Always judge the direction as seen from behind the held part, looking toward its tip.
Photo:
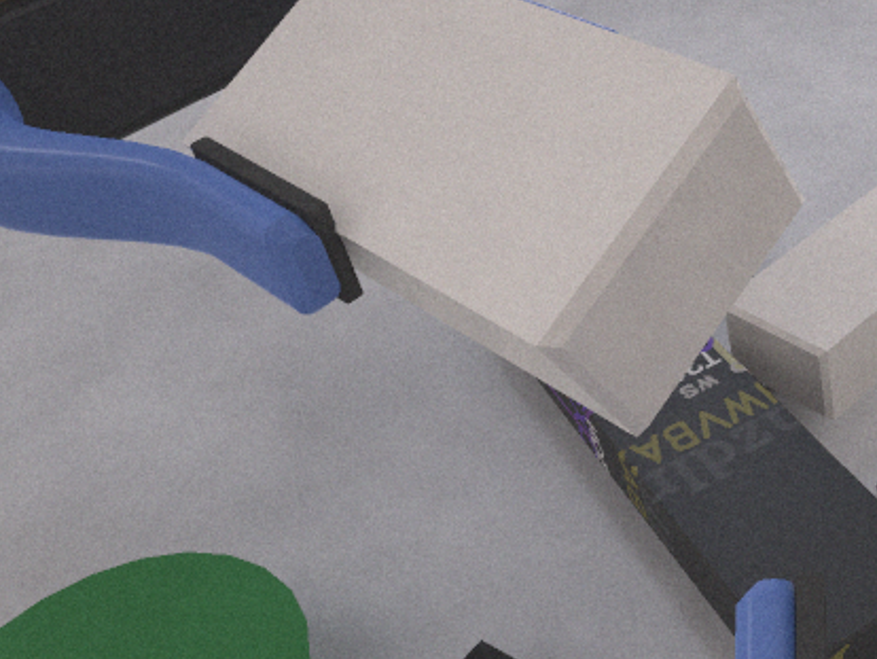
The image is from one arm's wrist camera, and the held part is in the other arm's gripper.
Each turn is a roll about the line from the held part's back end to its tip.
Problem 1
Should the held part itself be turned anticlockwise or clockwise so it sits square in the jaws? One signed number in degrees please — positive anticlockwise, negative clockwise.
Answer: +24.4

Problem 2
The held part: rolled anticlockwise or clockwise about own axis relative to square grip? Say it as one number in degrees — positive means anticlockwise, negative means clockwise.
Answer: -24.4
